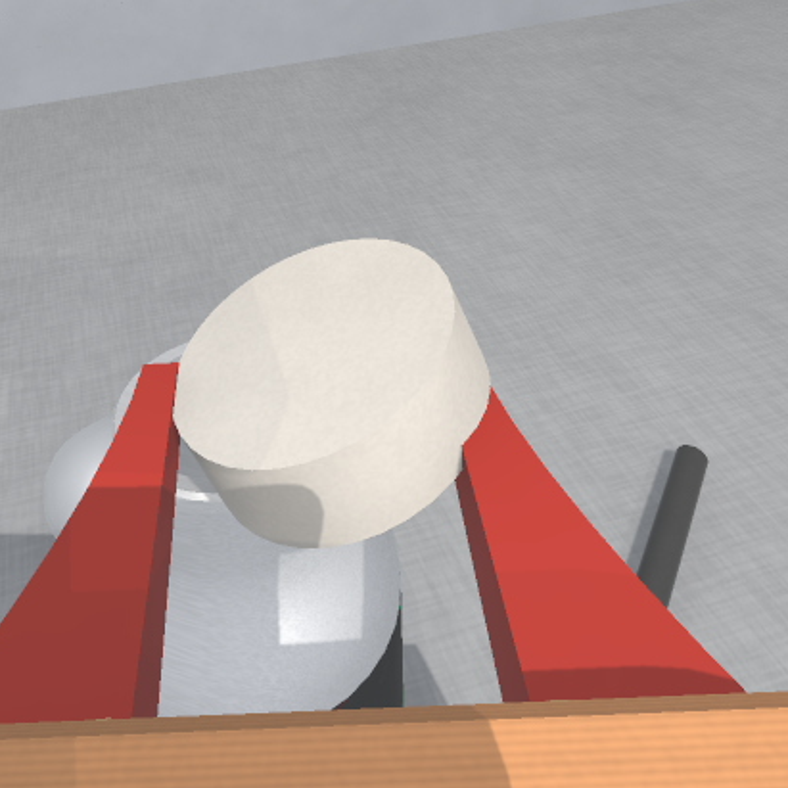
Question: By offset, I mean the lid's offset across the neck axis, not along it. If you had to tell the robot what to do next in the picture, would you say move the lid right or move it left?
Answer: I'd say move it left.
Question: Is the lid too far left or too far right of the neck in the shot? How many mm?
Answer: Right, 18.3 mm
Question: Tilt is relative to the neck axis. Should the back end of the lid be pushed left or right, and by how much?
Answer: Right, 21°
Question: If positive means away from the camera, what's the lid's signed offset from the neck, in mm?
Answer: -14.5 mm
